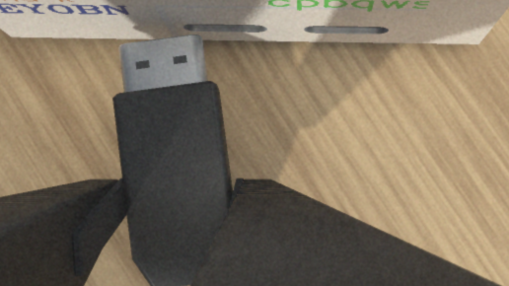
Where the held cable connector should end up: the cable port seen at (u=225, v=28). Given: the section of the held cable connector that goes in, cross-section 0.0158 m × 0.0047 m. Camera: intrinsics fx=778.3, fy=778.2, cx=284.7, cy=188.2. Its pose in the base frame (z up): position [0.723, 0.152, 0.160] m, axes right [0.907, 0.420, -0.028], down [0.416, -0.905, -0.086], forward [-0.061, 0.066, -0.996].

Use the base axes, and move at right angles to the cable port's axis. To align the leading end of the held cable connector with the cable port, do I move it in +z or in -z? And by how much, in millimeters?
-z, 2 mm
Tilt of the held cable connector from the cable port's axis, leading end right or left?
Left
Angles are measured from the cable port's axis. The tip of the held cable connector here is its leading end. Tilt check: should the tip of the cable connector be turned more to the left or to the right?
right
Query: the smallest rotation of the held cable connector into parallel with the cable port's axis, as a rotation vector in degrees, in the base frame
[0, 0, -9]
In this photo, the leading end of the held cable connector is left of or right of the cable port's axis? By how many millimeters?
Left, 12 mm
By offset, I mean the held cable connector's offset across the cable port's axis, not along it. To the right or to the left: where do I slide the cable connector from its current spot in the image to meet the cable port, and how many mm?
To the right, 12 mm
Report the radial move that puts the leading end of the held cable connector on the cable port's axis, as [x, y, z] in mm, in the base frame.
[10.9, 4.7, -2.4]
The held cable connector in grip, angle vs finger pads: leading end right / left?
Left
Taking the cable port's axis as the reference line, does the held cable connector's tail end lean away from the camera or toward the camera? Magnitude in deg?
Toward, 1°
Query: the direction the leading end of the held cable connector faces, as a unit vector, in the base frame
[-0.54, 0.84, 0.00]
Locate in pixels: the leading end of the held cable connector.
(160, 41)
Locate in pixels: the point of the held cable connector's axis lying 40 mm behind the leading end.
(187, 253)
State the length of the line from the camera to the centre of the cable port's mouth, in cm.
15.2 cm
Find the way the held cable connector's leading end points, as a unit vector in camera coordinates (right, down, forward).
[-0.14, -0.99, 0.09]
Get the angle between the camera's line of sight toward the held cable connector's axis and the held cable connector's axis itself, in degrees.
73°
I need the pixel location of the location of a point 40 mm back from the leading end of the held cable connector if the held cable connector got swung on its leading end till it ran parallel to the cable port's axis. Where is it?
(152, 255)
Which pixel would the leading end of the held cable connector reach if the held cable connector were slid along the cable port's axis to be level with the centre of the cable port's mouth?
(161, 23)
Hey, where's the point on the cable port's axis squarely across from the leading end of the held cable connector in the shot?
(224, 46)
